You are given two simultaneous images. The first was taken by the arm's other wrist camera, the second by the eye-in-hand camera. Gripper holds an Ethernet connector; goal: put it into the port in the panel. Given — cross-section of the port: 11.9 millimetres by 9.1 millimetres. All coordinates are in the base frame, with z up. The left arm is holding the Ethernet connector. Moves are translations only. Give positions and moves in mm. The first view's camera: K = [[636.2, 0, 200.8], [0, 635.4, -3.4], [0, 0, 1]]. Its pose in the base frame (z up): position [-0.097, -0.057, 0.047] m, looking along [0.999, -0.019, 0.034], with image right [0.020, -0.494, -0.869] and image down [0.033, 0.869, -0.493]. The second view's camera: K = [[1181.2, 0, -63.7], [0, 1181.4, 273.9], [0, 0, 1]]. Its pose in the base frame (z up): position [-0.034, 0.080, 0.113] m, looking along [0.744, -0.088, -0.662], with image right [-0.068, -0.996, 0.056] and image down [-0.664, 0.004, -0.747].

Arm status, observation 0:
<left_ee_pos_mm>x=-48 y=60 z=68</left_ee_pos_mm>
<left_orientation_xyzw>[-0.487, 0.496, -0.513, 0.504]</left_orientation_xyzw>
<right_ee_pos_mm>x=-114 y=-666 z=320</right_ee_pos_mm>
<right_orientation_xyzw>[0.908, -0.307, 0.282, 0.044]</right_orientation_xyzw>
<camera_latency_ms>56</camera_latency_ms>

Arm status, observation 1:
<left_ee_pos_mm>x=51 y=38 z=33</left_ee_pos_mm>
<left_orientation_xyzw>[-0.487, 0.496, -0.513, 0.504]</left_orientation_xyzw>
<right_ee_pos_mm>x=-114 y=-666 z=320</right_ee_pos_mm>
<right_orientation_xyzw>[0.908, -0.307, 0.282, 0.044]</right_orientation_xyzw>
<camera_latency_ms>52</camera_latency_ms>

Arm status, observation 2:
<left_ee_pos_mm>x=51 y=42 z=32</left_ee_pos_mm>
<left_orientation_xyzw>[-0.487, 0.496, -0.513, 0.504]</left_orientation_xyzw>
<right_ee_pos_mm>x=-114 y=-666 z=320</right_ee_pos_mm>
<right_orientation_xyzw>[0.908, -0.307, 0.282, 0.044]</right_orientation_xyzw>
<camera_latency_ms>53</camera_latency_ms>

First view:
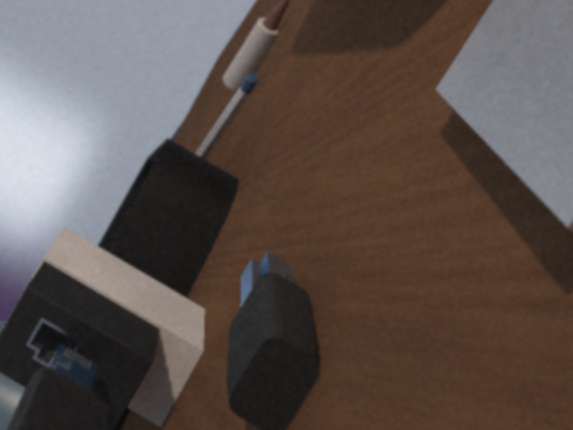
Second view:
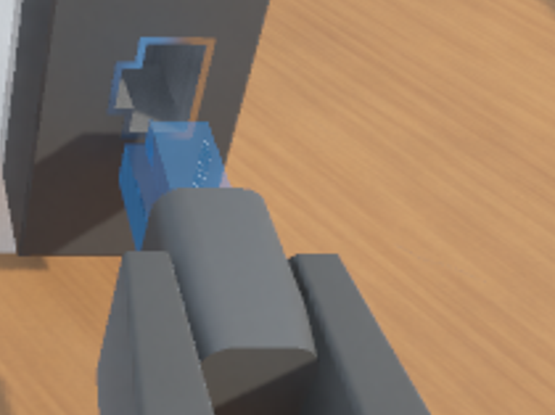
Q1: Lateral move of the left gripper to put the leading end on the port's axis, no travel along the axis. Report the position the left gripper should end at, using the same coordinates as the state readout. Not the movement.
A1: x=51 y=42 z=39
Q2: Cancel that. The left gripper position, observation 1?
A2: x=51 y=38 z=33
